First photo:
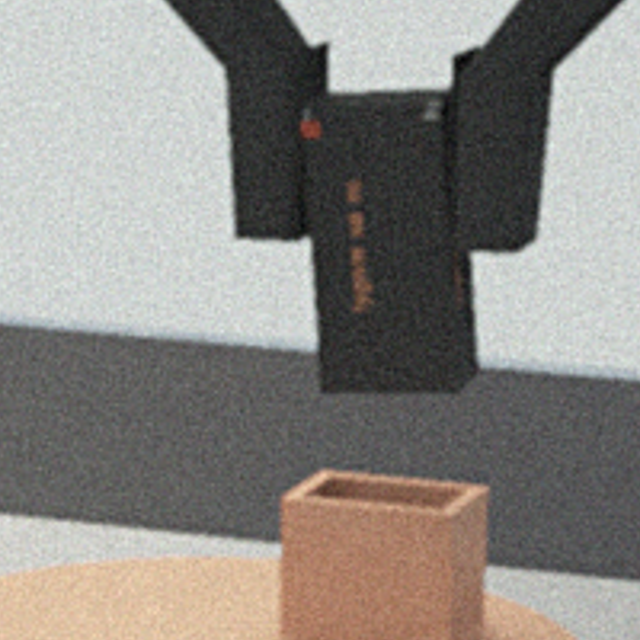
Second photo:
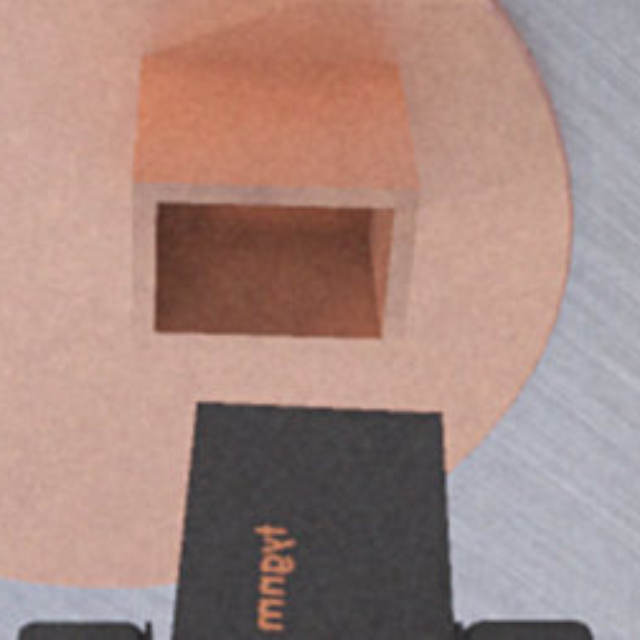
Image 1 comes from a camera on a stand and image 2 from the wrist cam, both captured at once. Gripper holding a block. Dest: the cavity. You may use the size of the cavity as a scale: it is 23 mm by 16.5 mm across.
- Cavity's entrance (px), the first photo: (385, 492)
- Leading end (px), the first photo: (400, 382)
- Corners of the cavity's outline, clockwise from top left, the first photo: (299, 496), (331, 475), (470, 488), (441, 510)
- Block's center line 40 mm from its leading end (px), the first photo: (383, 131)
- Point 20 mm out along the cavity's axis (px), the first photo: (387, 369)
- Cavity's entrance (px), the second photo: (271, 272)
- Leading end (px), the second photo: (317, 465)
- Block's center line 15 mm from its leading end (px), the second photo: (314, 607)
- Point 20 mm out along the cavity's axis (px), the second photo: (277, 419)
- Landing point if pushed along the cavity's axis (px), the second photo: (307, 321)
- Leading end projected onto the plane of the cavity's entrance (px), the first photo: (398, 502)

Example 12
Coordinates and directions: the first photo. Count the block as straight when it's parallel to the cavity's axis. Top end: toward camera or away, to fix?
away

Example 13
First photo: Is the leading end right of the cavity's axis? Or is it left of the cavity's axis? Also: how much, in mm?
Right, 2 mm

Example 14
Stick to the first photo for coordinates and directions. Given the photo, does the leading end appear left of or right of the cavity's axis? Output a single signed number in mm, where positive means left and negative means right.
-2

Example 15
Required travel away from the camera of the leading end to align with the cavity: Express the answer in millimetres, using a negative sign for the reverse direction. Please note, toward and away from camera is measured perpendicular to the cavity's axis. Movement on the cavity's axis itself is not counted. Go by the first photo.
7

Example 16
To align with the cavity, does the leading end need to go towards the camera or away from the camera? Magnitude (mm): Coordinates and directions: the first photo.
Away, 7 mm

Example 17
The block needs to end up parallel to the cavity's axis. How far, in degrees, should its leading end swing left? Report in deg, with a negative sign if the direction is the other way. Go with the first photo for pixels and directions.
5

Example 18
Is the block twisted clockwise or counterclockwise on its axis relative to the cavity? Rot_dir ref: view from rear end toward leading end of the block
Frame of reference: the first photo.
Counterclockwise

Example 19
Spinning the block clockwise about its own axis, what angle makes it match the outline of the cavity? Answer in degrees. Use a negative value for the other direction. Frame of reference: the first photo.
3

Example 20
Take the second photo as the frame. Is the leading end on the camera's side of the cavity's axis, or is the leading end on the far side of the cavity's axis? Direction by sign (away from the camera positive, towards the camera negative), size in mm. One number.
7

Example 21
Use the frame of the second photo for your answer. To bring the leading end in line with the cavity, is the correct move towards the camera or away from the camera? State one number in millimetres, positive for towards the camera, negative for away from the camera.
7
